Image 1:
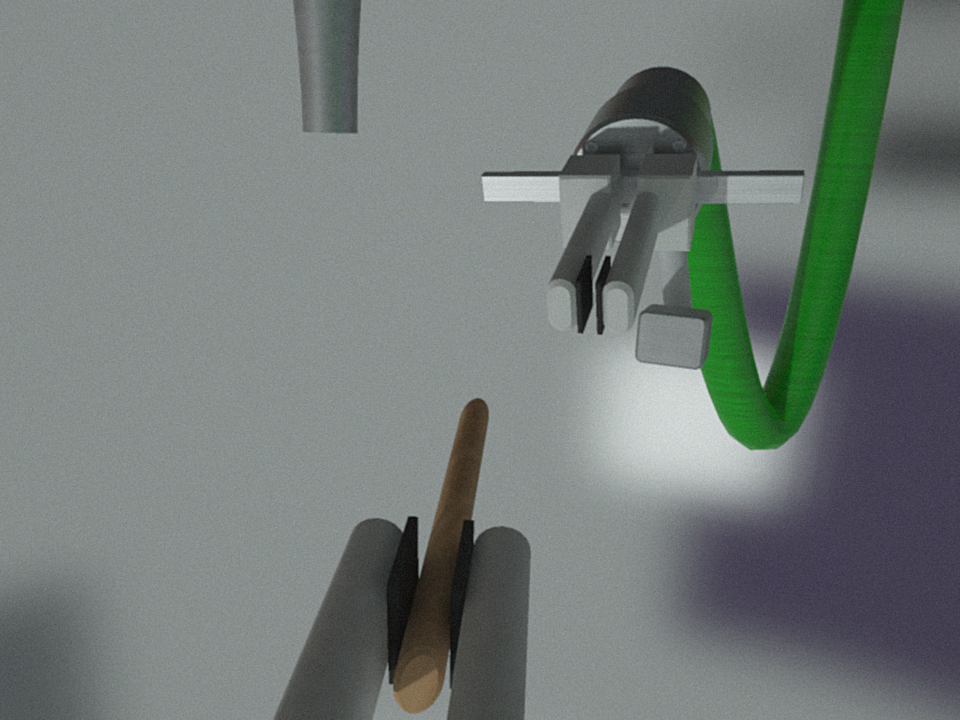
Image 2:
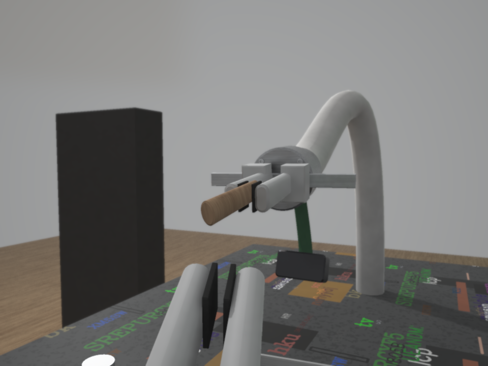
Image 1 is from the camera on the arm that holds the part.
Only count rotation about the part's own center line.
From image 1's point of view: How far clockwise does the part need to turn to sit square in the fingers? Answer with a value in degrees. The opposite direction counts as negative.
-13
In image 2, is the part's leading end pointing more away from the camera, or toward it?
Toward
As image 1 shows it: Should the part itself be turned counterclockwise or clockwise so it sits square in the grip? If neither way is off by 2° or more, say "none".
Counterclockwise
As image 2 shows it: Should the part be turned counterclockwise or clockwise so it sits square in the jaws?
Clockwise
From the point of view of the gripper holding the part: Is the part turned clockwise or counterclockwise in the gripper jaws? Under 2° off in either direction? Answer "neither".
Clockwise
